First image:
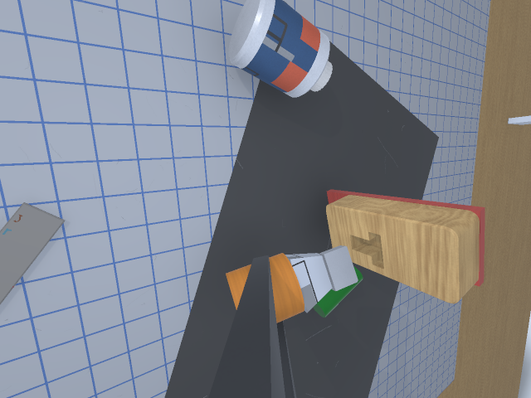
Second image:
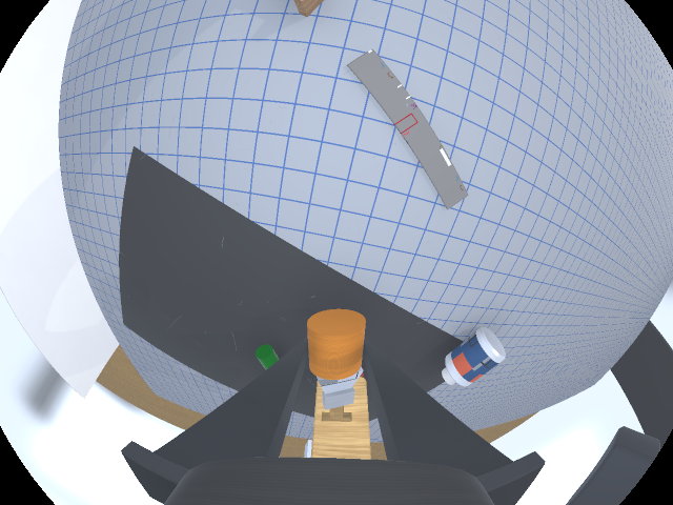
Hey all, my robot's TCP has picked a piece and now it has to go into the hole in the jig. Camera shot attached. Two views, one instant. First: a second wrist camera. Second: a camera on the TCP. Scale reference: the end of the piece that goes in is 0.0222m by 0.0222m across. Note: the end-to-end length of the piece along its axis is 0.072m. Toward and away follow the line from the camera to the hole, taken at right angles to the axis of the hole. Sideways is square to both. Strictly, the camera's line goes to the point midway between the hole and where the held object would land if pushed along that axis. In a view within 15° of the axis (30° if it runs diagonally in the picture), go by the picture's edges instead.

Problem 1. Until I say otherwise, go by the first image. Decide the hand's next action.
Tilt the piece's back end 9° down in the image and 10° closer to the camera, pivoting on its tip. Twist it 19° clockwise, as seen from its back end. Move the piece 2.7 mm closer to the camera. Then slide it straight in.
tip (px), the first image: [343, 261]
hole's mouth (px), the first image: [365, 246]
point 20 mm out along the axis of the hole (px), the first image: [345, 260]
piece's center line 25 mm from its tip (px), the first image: [308, 274]
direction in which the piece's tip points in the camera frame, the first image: [0.93, -0.28, 0.24]
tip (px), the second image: [334, 396]
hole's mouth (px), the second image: [336, 408]
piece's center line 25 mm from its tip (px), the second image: [335, 375]
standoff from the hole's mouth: 19.7 mm
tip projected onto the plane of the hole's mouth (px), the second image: [334, 406]
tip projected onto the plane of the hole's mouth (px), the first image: [363, 248]
